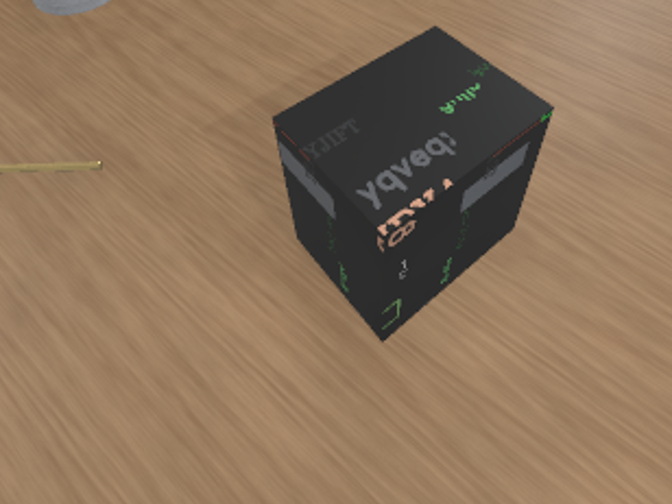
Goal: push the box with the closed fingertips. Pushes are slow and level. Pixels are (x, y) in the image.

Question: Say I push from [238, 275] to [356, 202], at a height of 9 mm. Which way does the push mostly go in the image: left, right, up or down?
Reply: right

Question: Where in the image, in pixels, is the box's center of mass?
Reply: [409, 181]

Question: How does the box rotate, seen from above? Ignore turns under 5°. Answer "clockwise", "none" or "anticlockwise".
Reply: clockwise
